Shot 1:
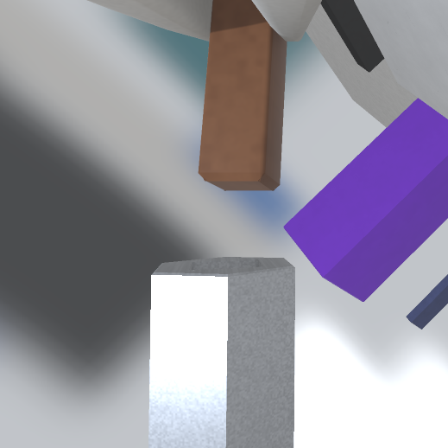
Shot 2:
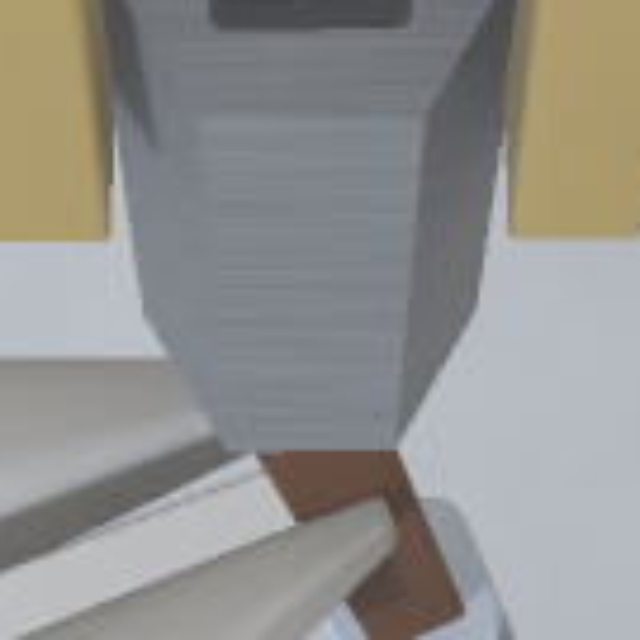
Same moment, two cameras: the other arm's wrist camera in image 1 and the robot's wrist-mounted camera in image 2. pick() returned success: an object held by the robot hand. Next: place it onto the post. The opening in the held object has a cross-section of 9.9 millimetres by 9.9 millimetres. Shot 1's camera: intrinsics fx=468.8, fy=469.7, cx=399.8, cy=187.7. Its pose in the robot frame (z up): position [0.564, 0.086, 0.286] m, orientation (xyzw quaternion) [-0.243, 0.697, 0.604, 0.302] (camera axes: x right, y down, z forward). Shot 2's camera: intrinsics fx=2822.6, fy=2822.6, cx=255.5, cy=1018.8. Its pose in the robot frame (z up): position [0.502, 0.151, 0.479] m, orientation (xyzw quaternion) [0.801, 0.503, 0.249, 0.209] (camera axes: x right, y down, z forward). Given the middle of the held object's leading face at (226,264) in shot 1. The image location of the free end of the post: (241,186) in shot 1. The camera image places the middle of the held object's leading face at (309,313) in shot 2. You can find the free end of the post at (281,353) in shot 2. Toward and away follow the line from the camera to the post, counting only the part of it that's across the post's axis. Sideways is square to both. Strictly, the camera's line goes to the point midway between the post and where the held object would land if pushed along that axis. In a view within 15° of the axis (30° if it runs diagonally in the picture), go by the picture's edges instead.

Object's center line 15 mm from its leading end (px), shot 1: (225,364)
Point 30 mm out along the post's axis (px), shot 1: (226,400)
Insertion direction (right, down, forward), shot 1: [0.00, -0.98, 0.19]
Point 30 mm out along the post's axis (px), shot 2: (202,197)
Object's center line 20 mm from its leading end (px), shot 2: (309,183)
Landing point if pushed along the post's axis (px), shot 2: (333,366)
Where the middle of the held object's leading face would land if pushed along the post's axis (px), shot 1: (231,190)
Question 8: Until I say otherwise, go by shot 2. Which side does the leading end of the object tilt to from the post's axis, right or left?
Left
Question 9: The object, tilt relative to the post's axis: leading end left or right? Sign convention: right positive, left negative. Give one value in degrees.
-9
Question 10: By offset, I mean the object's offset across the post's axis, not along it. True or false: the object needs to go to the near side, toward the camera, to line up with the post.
False
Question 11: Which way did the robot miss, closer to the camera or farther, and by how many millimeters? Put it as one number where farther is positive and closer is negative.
-3 mm
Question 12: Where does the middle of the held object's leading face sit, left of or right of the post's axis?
Right
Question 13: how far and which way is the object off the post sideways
3 mm right
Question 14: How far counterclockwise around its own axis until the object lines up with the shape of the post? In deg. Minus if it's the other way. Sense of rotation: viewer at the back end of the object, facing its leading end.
21
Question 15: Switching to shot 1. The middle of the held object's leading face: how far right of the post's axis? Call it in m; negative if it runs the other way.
-0.001
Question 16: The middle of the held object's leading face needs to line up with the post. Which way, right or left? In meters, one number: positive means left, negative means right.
-0.001
